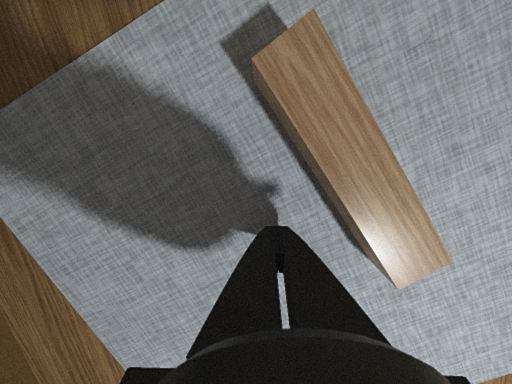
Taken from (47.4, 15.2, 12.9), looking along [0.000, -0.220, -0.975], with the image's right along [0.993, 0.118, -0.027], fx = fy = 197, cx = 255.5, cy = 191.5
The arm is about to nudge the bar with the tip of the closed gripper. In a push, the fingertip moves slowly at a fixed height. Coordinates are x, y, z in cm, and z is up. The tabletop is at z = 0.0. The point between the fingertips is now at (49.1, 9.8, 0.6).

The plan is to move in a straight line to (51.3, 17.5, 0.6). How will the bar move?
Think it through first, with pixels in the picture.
The push goes from (276, 234) to (333, 115).
In the picture, it goes mostly up.
The center of mass is at (349, 167). Projected to the push's height, it's at (343, 165).
The push's line passes left of the center of mass.
Pushing up, left of the center of mass, turns it clockwise.
Answer: It slides, and turns clockwise by about 20° (seen from above).

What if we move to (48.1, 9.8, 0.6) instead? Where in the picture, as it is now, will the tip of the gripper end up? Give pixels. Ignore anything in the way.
(261, 232)

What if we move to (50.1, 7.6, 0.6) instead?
(285, 264)

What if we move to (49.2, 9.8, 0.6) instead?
(277, 234)

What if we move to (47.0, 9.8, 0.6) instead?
(244, 230)
